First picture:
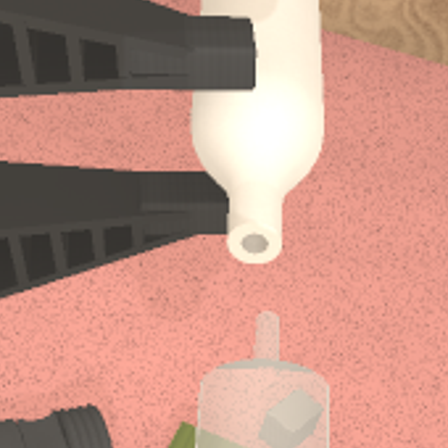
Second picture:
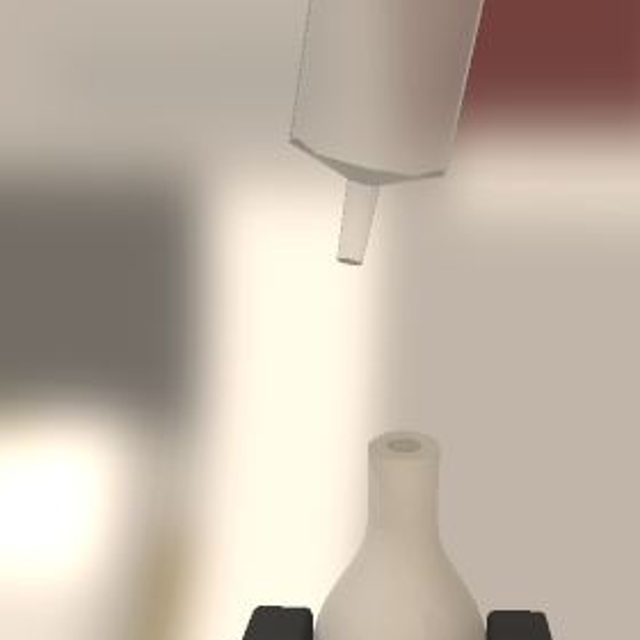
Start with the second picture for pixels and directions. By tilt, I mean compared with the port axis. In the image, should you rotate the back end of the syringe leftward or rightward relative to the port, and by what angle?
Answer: Leftward, 10°
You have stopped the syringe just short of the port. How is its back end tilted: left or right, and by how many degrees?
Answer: Right, 10°
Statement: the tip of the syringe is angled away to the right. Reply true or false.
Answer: false
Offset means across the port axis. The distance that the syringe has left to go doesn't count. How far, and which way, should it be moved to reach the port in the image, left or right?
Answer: 7.4 mm right
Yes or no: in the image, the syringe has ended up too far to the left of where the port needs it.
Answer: Yes
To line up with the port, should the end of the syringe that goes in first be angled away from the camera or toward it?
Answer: toward
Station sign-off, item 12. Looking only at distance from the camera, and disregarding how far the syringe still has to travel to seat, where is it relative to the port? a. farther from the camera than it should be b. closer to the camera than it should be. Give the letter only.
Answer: a
